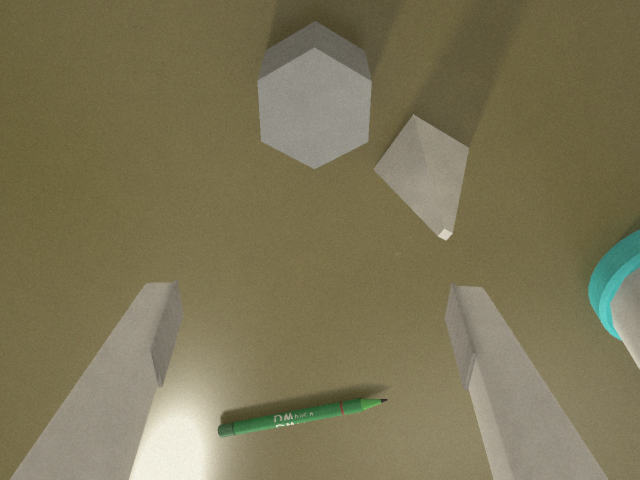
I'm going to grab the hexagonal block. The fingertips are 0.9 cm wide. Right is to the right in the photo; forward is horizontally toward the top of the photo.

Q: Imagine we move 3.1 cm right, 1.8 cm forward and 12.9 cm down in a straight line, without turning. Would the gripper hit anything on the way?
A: No
